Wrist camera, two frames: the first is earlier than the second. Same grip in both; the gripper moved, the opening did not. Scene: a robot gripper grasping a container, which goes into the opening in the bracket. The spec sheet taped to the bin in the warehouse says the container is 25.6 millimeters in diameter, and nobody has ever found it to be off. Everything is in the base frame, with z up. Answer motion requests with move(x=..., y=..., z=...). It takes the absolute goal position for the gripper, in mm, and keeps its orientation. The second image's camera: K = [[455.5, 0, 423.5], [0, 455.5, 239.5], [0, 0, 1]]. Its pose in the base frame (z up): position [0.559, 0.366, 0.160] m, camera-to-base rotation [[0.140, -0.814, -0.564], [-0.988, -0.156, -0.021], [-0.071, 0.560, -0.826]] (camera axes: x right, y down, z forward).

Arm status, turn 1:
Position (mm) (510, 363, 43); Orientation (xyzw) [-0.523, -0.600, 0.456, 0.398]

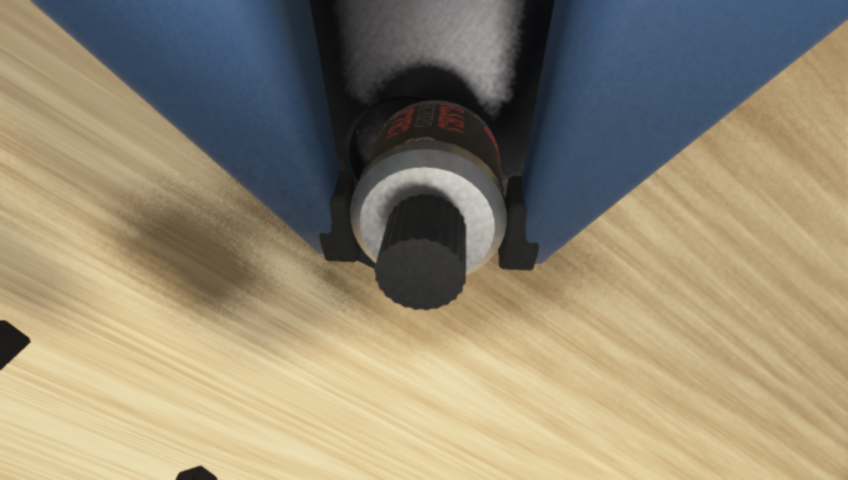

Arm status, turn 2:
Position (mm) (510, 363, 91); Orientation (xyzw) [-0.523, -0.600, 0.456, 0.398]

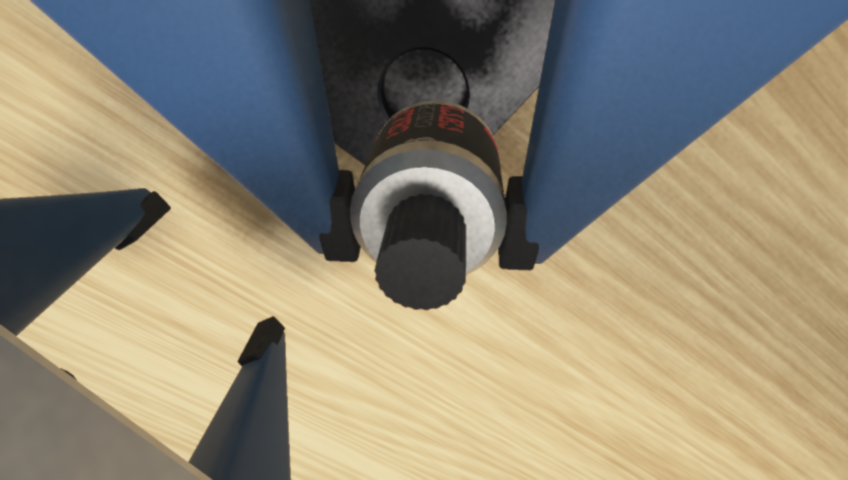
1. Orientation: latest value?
[-0.523, -0.600, 0.456, 0.398]
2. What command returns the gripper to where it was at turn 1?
move(x=510, y=363, z=43)
